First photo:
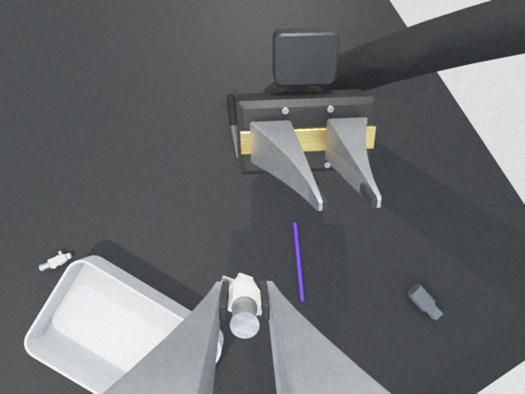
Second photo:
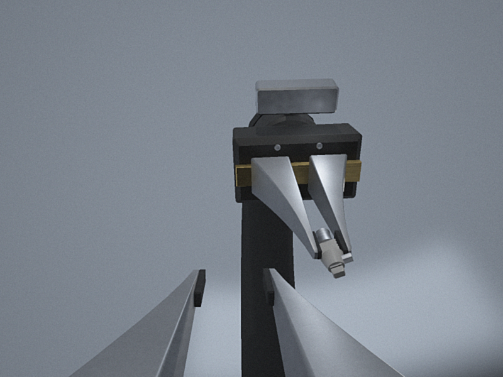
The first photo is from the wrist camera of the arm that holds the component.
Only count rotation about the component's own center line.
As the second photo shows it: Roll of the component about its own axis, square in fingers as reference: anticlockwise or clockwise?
anticlockwise

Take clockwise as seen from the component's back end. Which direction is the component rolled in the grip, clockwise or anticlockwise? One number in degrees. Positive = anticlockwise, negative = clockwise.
-20

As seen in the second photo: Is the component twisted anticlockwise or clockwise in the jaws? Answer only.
anticlockwise
